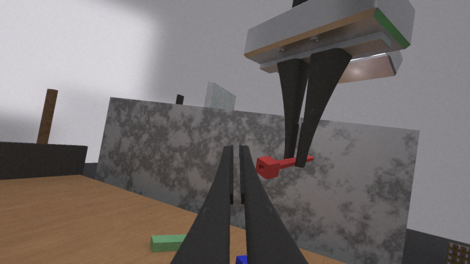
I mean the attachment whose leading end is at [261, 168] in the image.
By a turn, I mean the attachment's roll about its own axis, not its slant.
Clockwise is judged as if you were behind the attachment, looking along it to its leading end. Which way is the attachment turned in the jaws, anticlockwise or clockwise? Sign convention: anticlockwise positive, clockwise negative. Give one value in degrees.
+15

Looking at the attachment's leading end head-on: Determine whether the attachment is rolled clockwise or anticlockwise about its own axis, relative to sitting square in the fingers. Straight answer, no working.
clockwise

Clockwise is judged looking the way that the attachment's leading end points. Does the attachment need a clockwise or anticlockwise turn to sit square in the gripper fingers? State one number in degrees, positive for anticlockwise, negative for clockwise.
-15

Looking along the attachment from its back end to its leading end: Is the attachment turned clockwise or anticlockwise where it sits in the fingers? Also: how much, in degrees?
anticlockwise, 15 degrees

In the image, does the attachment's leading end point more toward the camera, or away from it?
toward
